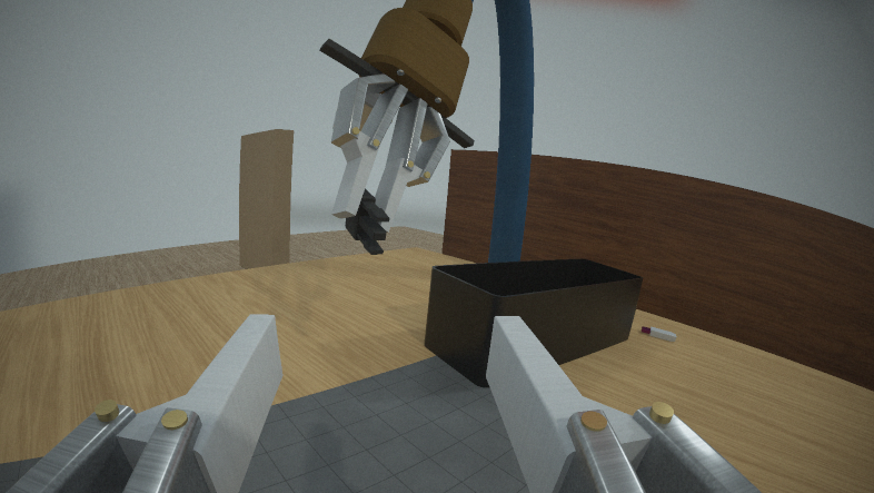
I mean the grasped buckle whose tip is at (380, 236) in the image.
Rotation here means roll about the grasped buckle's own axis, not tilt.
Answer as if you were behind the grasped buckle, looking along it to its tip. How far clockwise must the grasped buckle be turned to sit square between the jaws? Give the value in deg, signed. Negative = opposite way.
-24

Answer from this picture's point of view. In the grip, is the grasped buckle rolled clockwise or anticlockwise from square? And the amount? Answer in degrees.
24 degrees anticlockwise
